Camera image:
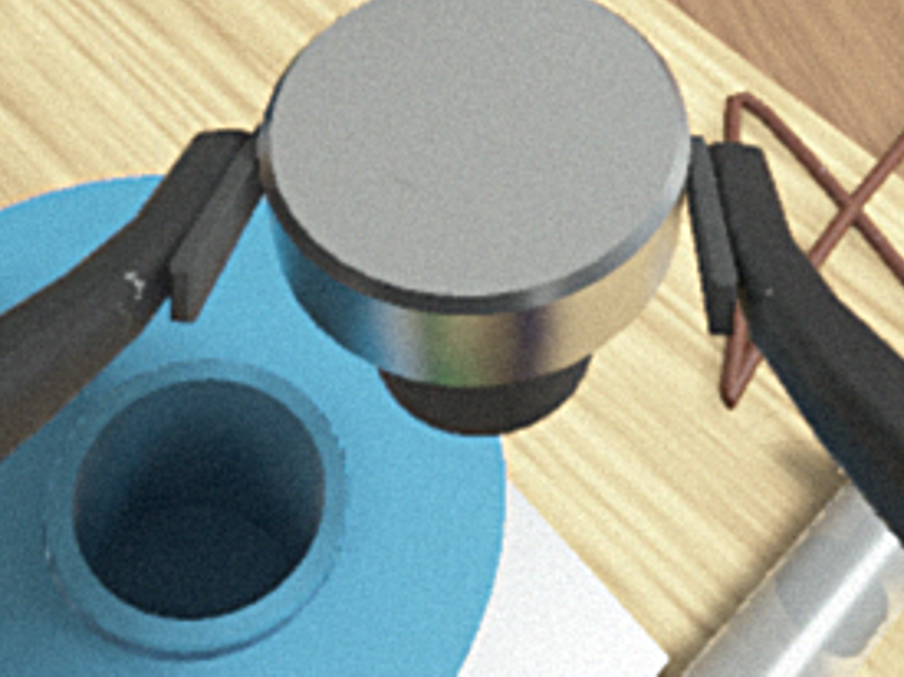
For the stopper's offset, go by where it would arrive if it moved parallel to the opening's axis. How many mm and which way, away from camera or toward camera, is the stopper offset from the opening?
7.6 mm away from the camera.
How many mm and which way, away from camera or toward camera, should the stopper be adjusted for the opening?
7.6 mm toward the camera.
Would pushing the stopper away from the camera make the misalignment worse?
Yes
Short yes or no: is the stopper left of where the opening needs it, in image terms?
No
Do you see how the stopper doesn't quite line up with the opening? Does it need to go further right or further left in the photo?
It needs to go further left.
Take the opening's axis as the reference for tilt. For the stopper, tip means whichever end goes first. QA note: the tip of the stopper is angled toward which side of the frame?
Right
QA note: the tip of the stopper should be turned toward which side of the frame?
Left
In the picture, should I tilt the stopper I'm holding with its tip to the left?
Yes
